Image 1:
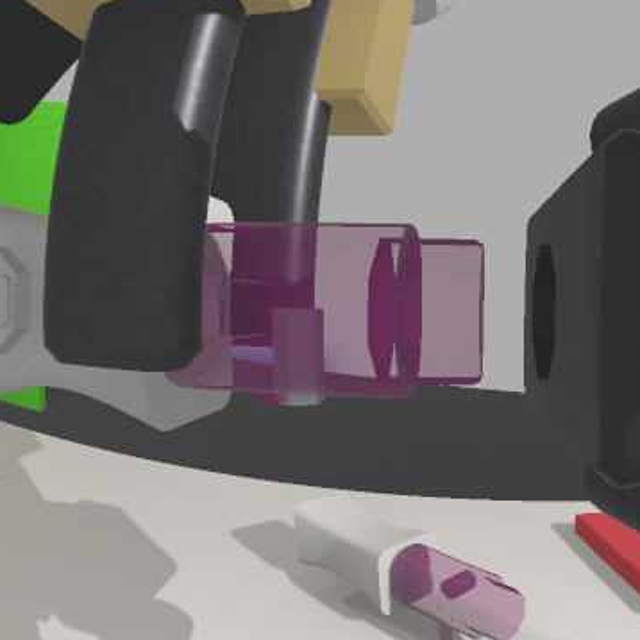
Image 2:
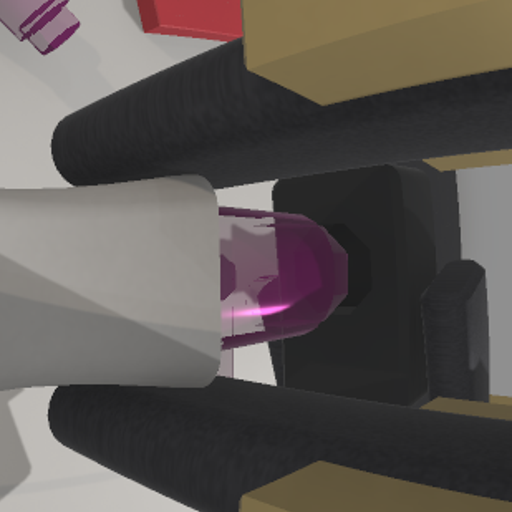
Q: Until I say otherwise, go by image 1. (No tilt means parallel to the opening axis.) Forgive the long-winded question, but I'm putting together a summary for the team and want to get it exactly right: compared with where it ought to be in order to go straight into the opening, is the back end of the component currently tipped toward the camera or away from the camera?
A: Away
